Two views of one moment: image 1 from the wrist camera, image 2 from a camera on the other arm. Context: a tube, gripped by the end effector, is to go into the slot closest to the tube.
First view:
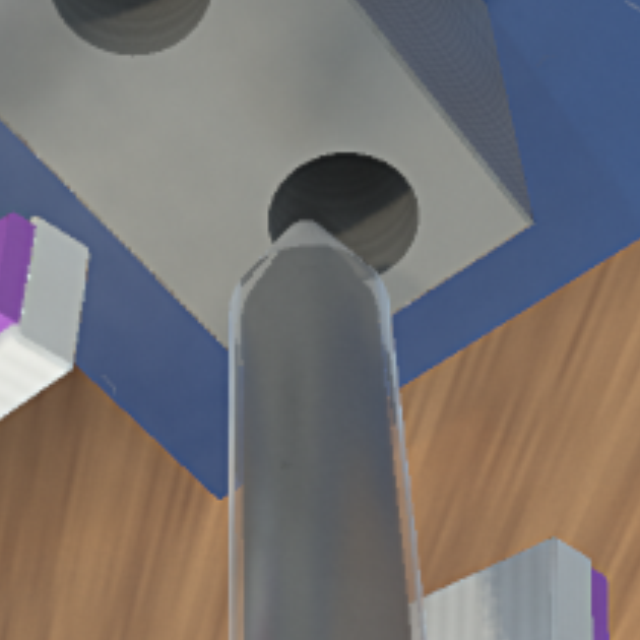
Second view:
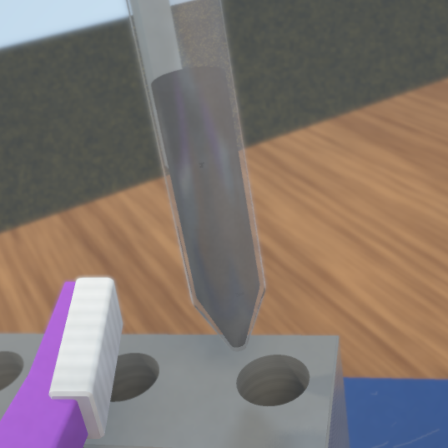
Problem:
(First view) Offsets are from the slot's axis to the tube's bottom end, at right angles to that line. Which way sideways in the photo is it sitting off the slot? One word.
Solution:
left

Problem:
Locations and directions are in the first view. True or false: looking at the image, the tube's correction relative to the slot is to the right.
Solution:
True

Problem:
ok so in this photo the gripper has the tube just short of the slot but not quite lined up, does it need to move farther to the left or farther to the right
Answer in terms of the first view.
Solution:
farther to the right

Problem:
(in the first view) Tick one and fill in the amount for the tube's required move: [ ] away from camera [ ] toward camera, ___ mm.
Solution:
Away from camera, 4 mm

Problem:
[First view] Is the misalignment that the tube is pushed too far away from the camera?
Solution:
No

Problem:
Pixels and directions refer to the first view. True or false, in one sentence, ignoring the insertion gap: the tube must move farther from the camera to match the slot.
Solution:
True, it must move farther from the camera.
